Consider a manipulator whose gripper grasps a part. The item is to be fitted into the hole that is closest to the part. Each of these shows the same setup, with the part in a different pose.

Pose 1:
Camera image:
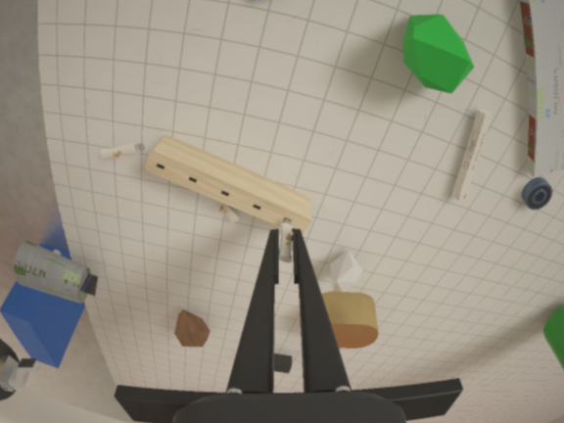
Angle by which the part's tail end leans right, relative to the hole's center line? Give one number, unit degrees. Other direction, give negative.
0
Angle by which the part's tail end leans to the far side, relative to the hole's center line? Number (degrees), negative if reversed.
0
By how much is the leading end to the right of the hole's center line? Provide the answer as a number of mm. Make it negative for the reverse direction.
0.0
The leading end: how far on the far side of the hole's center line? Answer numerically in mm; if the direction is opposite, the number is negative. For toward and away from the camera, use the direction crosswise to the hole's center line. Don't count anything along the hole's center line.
-0.1
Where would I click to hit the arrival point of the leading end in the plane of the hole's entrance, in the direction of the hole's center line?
(287, 220)
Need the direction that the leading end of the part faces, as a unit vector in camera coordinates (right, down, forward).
[0.06, -0.69, 0.72]

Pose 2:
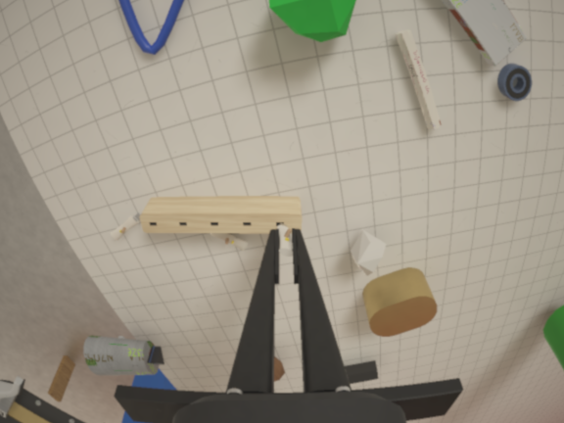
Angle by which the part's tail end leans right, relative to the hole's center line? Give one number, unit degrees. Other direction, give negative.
3
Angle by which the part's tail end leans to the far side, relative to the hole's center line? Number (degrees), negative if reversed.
-7
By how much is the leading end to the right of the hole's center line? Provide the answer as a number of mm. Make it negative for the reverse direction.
1.8
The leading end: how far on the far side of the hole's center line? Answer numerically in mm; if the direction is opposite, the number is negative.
-1.7
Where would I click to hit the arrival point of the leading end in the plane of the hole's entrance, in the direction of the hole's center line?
(282, 221)
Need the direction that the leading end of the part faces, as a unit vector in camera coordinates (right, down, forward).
[-0.05, -0.50, 0.87]

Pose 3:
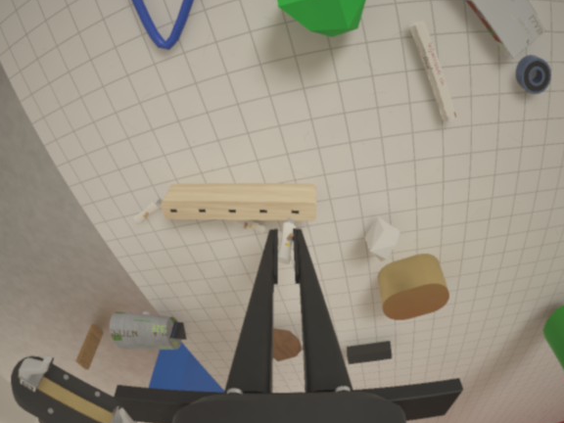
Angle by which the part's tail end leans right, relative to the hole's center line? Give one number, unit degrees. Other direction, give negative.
-5
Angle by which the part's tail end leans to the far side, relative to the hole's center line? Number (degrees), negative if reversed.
6
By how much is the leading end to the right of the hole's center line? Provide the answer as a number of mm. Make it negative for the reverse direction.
-2.4
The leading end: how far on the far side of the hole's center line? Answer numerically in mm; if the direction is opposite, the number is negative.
-4.4
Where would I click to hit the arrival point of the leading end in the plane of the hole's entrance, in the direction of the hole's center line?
(291, 206)
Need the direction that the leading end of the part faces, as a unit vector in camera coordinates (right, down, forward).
[0.16, -0.74, 0.65]

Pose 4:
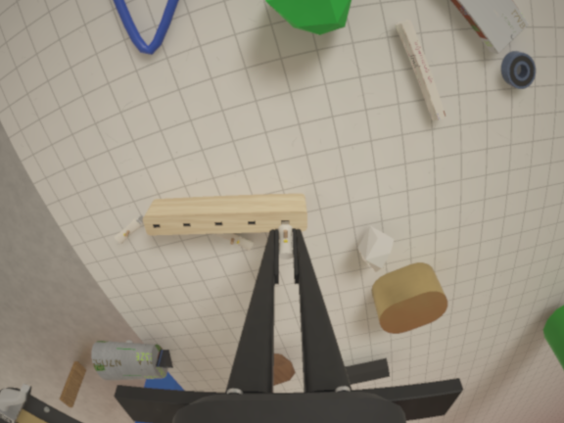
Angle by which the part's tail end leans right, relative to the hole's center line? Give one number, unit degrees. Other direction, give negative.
0
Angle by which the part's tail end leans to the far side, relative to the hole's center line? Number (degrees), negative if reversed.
0
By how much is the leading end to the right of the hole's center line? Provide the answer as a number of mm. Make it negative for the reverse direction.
0.0
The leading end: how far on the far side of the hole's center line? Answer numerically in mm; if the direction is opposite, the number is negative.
0.0
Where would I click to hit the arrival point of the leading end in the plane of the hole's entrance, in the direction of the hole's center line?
(285, 222)
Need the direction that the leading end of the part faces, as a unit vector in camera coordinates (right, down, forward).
[0.00, -0.60, 0.80]

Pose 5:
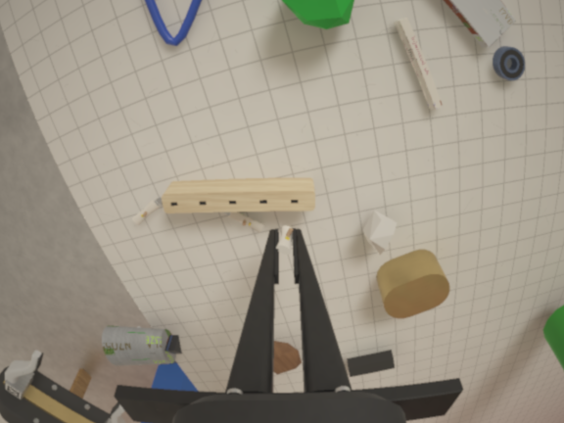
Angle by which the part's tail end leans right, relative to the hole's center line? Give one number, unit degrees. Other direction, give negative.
-5
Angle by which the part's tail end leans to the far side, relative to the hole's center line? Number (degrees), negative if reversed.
-9
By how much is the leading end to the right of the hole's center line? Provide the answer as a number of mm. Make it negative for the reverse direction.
-3.5
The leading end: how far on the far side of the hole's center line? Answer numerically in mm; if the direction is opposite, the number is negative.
5.9
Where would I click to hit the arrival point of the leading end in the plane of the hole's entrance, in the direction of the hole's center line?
(289, 209)
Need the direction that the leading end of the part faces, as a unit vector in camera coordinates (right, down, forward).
[0.12, -0.43, 0.89]
